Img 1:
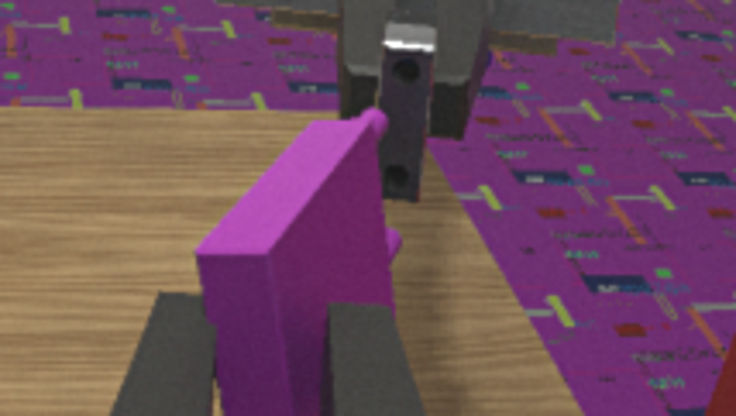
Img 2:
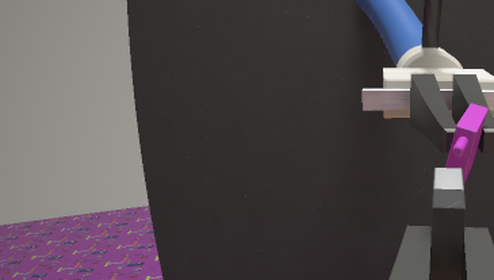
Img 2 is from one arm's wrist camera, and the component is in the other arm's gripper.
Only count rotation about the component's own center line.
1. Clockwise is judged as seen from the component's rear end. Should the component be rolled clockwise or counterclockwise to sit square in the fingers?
Clockwise

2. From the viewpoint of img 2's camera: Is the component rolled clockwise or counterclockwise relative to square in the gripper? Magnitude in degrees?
Clockwise, 12.2 degrees

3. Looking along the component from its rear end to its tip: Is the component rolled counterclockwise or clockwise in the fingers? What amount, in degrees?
Counterclockwise, 12.2 degrees
